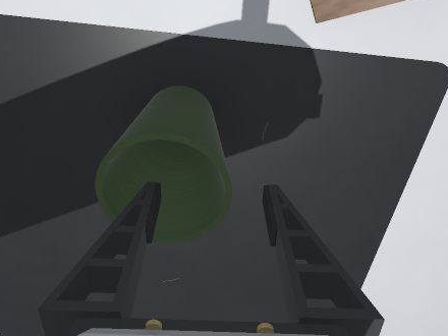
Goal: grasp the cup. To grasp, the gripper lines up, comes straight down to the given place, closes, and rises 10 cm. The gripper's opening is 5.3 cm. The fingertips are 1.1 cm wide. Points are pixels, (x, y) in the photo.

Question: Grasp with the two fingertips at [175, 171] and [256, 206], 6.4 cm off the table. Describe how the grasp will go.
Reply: It's held firmly, and lifts cleanly.
